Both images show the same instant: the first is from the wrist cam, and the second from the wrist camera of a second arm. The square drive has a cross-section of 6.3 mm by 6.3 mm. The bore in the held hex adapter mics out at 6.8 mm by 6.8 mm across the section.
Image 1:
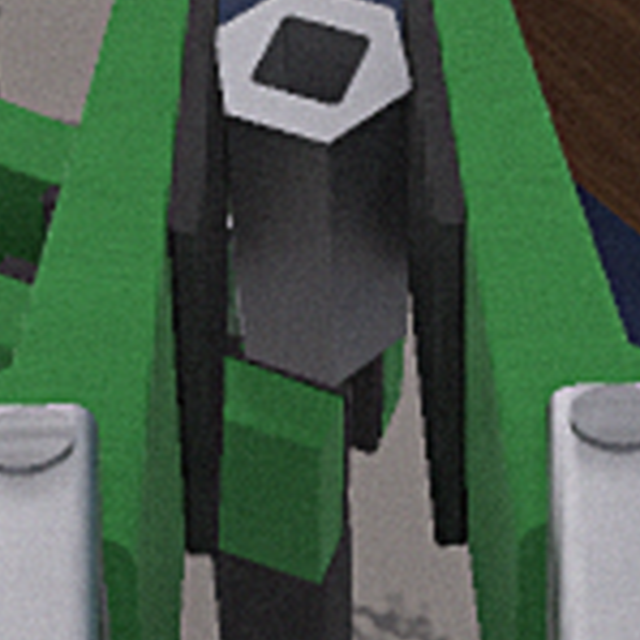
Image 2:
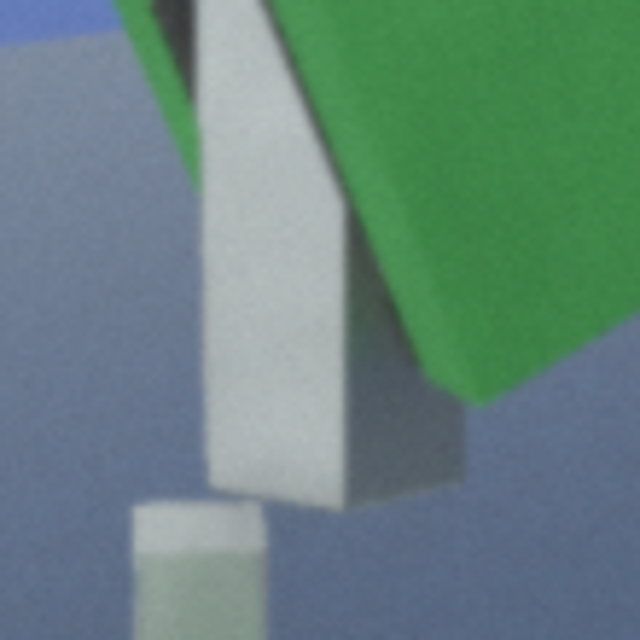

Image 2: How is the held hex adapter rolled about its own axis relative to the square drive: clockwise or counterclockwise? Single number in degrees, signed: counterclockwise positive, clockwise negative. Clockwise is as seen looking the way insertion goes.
0
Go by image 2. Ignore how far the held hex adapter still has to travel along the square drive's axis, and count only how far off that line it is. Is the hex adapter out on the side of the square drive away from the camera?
Yes
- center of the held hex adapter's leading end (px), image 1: (319, 307)
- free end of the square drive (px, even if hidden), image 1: (261, 211)
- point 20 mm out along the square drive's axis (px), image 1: (252, 53)
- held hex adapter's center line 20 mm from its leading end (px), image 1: (314, 150)
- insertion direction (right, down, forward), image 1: [0.01, 0.73, 0.68]
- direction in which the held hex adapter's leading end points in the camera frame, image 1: [0.01, 0.73, 0.68]
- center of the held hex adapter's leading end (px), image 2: (333, 462)
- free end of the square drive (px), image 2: (199, 526)
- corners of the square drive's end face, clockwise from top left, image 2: (133, 505), (260, 501), (267, 548), (134, 552)
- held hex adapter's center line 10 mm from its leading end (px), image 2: (332, 276)
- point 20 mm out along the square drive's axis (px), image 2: (189, 124)
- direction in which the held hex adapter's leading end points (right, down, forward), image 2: [0.01, 0.92, 0.39]
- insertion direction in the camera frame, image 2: [0.01, 0.92, 0.39]
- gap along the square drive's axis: 0 mm
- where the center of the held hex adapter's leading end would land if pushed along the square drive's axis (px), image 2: (333, 465)
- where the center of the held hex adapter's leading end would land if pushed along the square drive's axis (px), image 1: (319, 308)
